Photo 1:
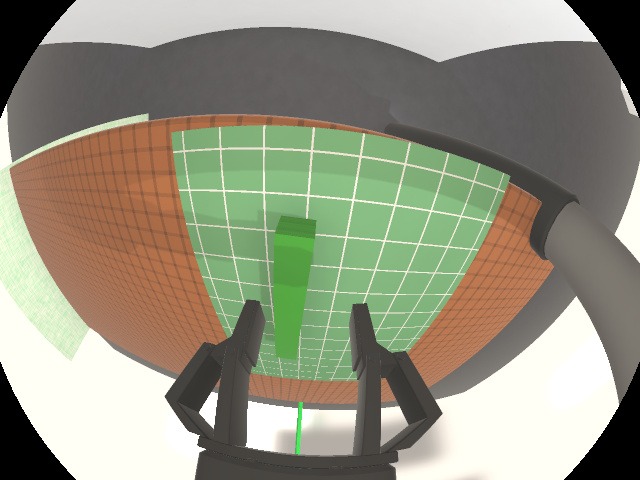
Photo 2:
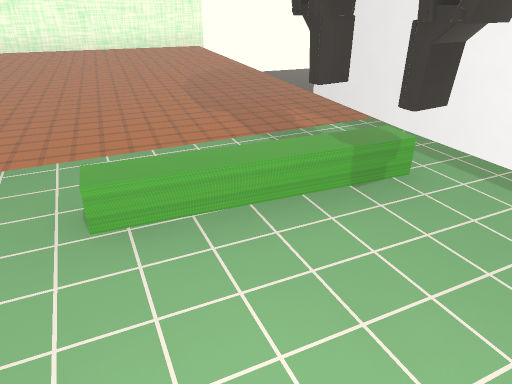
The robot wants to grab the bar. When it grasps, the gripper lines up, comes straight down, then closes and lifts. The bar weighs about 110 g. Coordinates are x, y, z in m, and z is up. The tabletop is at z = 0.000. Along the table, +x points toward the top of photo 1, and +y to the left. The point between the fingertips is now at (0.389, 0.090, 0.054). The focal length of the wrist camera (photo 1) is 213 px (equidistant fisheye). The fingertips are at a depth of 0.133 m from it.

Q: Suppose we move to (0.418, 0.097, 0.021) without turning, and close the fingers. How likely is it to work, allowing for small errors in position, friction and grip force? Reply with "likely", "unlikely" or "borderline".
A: likely

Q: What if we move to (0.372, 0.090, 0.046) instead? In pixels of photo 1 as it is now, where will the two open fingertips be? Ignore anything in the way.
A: (269, 317) and (347, 319)

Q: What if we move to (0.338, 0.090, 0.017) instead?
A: (280, 312) and (342, 313)

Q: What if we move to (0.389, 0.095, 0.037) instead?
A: (261, 291) and (341, 294)

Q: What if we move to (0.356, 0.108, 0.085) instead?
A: (241, 368) and (321, 375)

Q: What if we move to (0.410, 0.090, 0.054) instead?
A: (256, 290) and (354, 293)

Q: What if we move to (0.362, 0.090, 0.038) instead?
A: (273, 315) and (345, 318)

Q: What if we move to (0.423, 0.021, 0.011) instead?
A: (364, 234) and (435, 235)

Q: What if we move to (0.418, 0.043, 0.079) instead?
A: (338, 321) and (445, 314)
